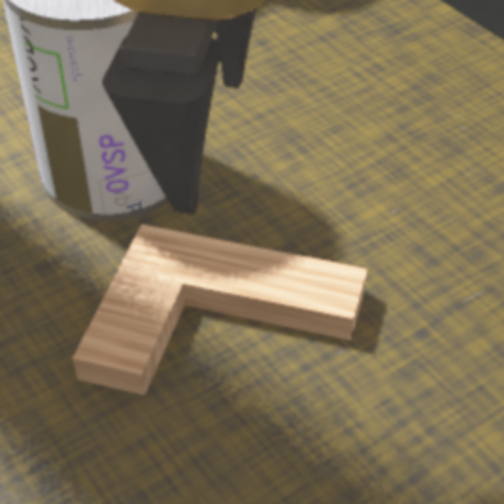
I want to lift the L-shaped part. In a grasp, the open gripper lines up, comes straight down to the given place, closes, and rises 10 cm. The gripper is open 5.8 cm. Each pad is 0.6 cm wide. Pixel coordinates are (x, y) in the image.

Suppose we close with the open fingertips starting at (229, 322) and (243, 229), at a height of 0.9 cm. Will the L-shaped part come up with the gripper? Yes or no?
Yes
